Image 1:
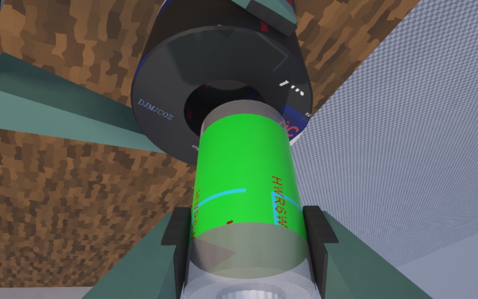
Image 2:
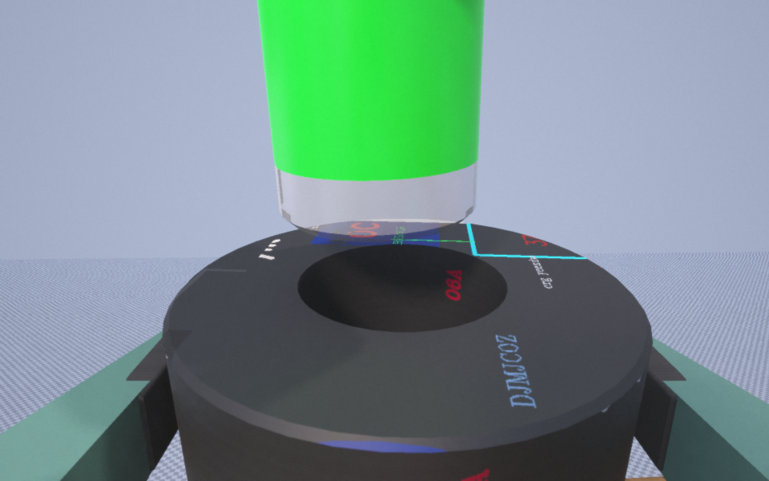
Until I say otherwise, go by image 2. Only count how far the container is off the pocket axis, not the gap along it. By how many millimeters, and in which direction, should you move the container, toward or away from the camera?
7 mm toward the camera
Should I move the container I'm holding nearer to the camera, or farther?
I should move it nearer.
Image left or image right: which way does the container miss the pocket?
Image left
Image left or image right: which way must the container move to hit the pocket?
Image right
